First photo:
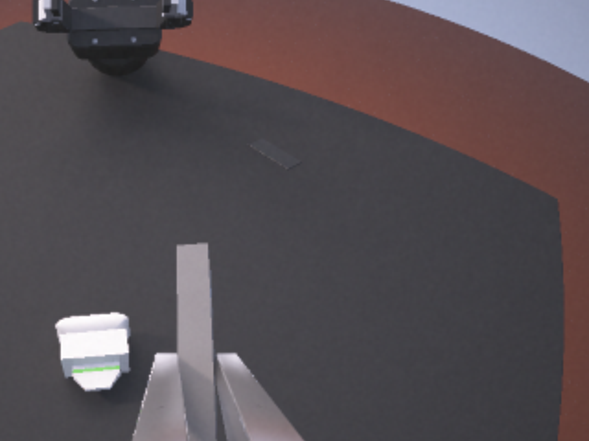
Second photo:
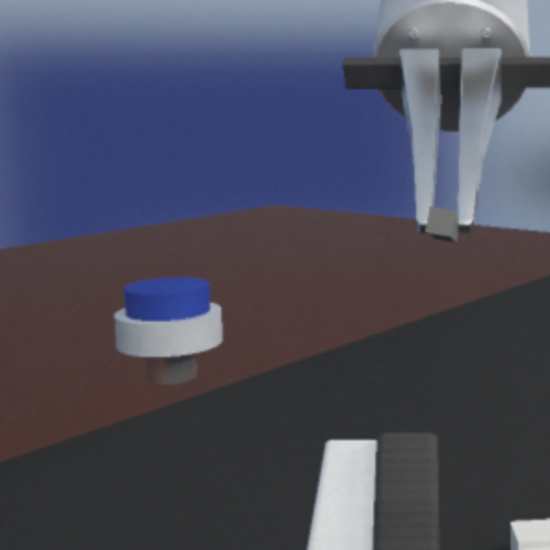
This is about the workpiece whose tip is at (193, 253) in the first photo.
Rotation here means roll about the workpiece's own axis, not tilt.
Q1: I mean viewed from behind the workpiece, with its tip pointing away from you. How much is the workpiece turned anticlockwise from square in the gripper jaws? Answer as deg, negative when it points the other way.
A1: 9.6
